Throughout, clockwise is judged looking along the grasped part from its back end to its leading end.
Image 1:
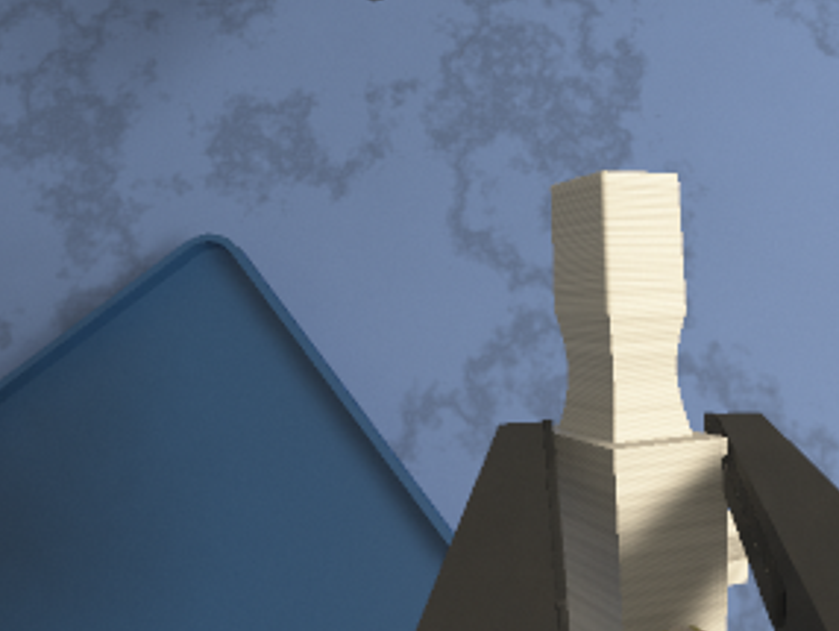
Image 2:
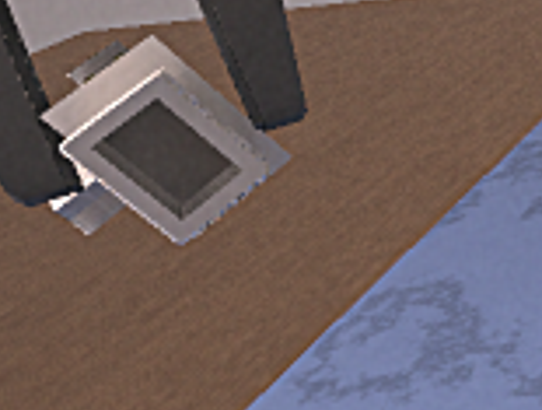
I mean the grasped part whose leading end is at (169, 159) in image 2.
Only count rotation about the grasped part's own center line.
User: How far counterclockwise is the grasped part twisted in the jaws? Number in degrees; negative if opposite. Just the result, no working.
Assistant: -24
